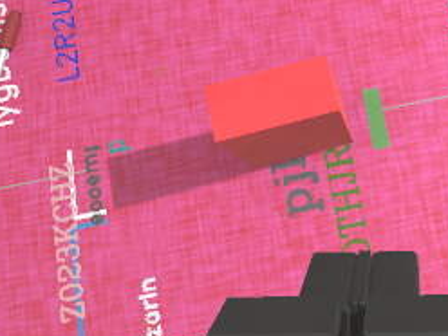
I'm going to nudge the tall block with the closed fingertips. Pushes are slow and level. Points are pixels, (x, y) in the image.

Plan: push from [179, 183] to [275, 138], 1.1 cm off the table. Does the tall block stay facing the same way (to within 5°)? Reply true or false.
true
